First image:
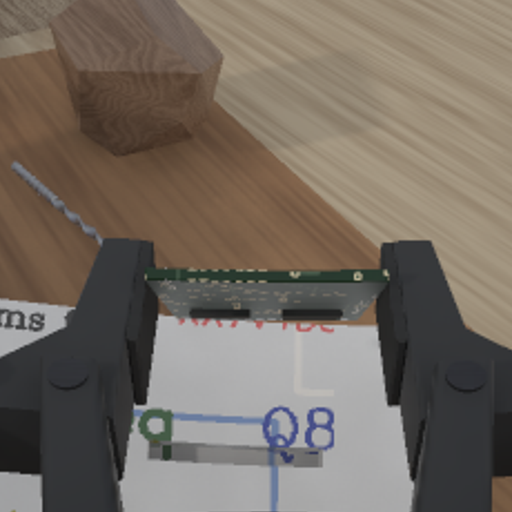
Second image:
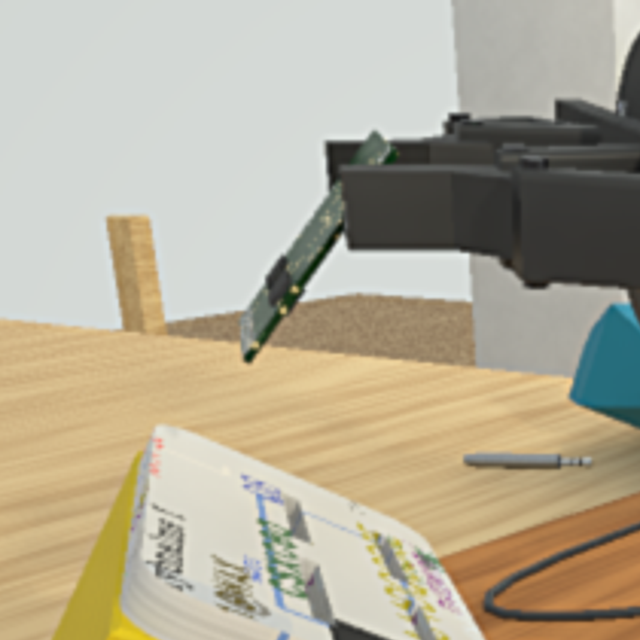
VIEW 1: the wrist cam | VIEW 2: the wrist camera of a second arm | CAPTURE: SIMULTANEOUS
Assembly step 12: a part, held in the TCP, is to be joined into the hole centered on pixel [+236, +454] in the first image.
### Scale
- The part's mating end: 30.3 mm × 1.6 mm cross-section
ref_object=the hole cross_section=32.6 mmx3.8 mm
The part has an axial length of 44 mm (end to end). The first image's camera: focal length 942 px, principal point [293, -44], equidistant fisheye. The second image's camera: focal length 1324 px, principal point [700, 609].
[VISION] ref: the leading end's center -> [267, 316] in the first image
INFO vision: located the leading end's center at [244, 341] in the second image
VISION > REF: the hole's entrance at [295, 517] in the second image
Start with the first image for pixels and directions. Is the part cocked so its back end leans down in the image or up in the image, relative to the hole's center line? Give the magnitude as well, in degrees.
9° down
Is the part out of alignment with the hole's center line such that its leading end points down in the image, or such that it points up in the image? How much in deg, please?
9° up
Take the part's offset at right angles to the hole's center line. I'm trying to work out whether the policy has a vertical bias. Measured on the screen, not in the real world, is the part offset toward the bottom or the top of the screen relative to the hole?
Top
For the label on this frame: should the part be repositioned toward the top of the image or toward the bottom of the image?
Bottom
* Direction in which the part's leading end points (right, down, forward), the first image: [-0.03, 0.48, 0.88]
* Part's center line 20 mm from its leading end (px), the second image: [308, 250]
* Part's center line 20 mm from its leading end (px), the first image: [267, 300]
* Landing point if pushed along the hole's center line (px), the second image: [185, 468]
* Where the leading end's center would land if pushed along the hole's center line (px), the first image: [253, 350]
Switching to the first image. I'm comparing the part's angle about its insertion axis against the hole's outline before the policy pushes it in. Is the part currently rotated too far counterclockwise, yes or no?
Yes.
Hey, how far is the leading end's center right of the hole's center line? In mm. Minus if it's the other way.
3.0
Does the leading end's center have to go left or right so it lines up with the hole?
Left
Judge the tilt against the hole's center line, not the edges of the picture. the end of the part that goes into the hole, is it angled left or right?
right
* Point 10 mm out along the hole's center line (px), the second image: [318, 469]
